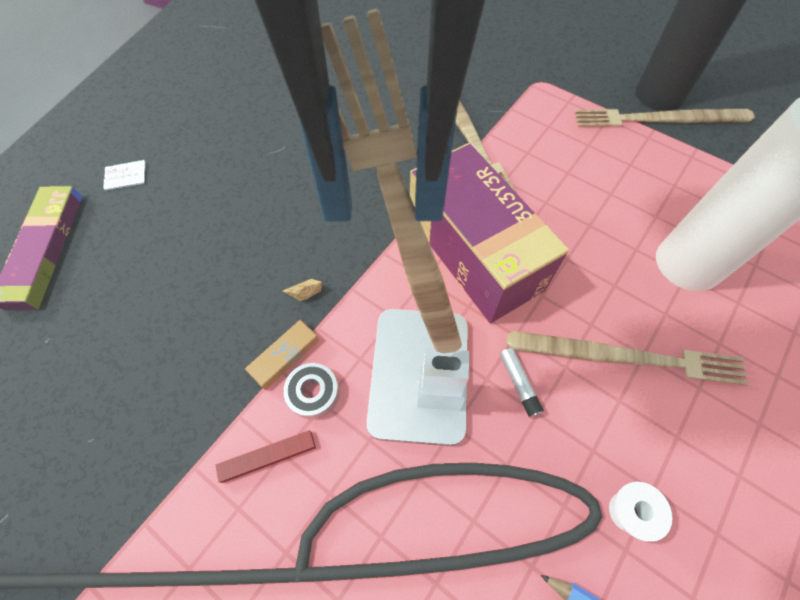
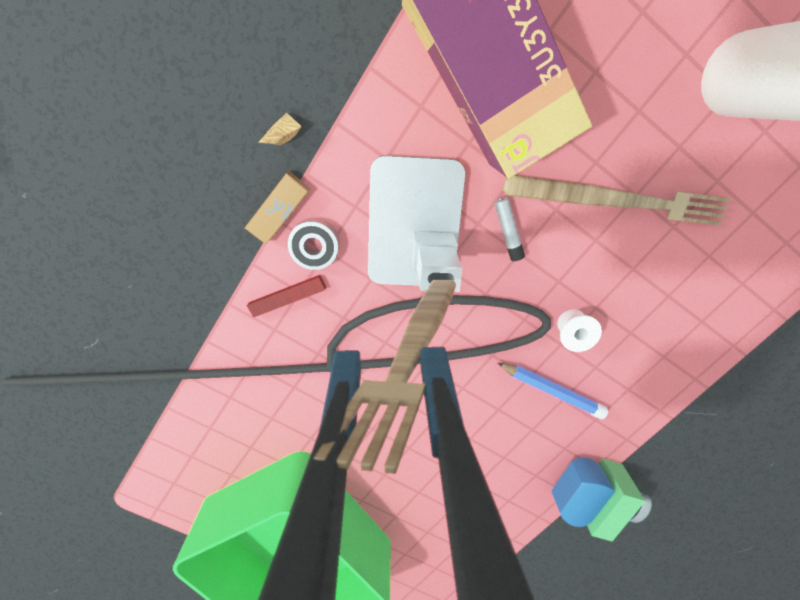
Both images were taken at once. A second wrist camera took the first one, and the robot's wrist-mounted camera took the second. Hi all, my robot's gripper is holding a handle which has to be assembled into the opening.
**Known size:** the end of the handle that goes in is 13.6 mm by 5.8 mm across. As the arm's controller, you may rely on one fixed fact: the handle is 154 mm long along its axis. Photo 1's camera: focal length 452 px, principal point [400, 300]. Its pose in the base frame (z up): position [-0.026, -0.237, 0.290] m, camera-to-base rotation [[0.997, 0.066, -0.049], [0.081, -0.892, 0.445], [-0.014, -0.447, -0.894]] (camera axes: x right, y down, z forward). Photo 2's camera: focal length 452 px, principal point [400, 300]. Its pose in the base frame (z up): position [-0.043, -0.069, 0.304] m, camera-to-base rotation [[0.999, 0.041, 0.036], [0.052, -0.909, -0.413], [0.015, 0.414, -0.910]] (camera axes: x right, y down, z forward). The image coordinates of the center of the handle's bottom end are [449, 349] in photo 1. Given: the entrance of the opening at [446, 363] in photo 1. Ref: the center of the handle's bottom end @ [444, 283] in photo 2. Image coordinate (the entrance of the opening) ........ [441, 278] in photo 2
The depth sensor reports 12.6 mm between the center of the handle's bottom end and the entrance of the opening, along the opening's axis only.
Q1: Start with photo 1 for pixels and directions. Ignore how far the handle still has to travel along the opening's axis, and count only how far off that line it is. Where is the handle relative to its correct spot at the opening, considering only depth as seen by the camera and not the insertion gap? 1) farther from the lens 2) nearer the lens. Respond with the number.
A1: 1
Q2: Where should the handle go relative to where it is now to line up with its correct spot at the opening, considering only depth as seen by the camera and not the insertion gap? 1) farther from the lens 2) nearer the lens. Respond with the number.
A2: 2
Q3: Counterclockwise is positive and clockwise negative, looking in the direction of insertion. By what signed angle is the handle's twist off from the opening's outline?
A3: +6°
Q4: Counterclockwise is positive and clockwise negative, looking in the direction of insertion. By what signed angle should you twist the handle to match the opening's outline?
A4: -6°
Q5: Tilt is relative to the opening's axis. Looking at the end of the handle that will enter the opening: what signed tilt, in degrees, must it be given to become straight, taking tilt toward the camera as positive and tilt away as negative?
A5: -4°
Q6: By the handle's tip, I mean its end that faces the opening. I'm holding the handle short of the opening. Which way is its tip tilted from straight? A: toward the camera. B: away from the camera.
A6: A
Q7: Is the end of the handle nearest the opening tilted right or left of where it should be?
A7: right
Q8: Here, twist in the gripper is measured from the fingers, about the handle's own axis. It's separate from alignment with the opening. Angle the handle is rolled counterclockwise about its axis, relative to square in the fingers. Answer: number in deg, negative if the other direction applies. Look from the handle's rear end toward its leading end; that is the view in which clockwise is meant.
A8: 1
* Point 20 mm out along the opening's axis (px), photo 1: [449, 349]
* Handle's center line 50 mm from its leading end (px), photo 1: [429, 292]
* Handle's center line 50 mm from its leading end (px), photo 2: [429, 313]
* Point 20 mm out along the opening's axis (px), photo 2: [444, 293]
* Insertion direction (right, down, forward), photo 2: [-0.02, -0.41, 0.91]
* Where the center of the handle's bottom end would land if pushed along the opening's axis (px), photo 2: [441, 274]
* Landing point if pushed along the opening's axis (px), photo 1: [447, 358]
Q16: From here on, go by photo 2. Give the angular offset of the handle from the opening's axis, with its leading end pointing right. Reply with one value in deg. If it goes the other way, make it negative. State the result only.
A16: 11
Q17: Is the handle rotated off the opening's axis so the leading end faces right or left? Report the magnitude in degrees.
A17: Right, 11°
